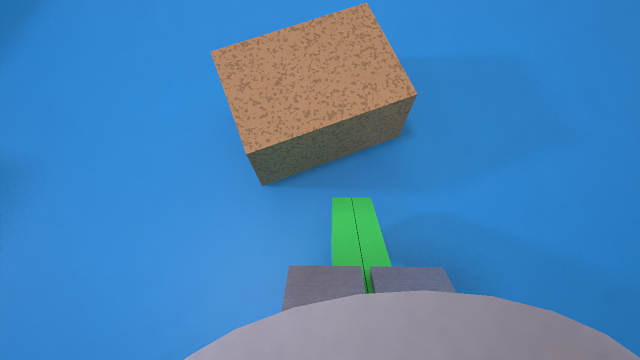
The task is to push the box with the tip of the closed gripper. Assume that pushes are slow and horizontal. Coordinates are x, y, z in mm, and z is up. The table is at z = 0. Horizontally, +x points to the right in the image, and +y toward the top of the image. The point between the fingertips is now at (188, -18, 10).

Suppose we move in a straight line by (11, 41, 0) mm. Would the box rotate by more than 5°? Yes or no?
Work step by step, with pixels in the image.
The push goes from (350, 218) to (373, 119).
In the image, it goes mostly up.
The center of mass is at (312, 97). Projected to the push's height, it's at (312, 106).
The push's line passes right of the center of mass.
Pushing up, right of the center of mass, turns it counterclockwise.
Answer: Yes

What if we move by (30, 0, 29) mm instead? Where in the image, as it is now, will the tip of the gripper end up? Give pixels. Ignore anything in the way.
(459, 195)
